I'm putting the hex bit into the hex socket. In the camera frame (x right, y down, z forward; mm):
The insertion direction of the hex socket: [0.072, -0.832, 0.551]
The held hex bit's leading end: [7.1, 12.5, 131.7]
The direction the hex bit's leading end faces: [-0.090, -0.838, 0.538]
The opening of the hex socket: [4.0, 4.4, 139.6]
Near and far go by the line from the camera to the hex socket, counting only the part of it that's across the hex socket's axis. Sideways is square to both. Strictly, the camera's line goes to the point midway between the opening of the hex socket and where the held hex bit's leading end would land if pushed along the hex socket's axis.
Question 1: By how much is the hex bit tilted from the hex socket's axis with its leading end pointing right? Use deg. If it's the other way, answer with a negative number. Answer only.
-9
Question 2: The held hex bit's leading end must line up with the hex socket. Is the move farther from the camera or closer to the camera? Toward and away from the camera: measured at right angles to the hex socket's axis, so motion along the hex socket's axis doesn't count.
farther
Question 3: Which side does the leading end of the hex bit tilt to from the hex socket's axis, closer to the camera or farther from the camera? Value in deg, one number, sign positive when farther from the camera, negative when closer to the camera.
-1
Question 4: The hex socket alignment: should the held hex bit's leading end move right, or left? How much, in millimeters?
left, 3.9 mm
